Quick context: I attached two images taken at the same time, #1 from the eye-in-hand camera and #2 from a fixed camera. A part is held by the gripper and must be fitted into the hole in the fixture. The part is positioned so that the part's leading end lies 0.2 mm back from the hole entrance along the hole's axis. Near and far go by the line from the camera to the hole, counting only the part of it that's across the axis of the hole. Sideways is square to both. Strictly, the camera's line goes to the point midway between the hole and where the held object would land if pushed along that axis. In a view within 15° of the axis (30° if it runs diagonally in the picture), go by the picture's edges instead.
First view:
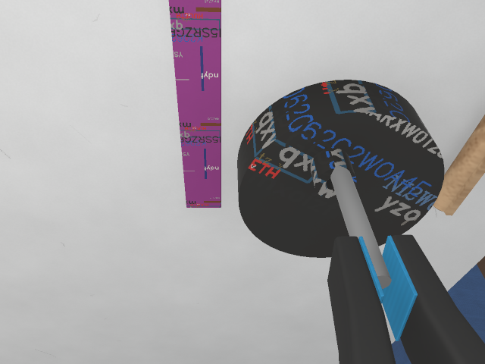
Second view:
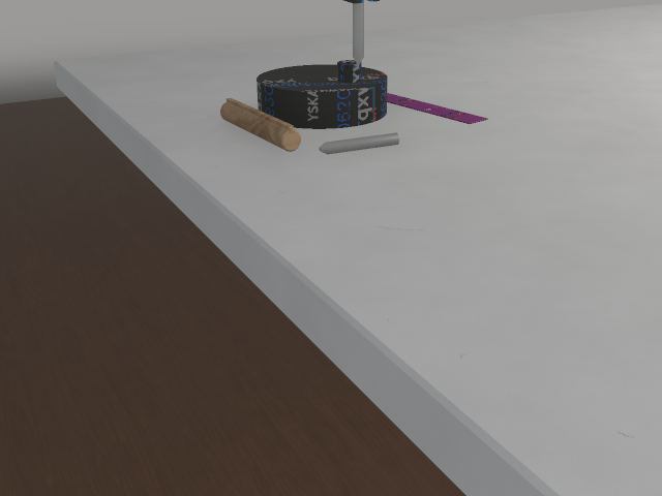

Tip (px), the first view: (337, 168)
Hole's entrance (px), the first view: (335, 183)
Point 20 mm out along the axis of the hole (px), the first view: (345, 218)
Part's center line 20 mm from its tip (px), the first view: (349, 202)
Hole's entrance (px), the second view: (349, 62)
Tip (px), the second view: (358, 63)
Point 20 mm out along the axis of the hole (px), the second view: (349, 34)
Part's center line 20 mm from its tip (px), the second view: (358, 36)
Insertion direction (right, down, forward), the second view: [0.01, 0.92, 0.40]
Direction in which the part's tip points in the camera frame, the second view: [0.01, 0.90, 0.43]
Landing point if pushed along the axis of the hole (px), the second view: (358, 63)
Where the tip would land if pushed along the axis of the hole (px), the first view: (337, 167)

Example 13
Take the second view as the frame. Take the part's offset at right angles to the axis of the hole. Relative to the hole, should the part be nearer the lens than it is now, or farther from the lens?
Farther

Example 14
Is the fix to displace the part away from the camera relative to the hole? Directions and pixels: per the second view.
Yes

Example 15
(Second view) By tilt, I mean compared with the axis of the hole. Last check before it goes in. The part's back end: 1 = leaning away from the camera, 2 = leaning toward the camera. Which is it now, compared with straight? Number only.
2

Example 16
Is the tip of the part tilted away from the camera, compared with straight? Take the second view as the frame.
Yes

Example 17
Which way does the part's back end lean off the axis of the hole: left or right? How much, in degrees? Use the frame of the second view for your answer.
0°

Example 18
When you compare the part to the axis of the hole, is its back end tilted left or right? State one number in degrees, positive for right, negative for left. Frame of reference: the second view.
0

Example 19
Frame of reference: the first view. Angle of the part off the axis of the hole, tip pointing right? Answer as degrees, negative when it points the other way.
-2

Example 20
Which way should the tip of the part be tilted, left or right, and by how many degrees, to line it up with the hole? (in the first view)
Right, 2 degrees
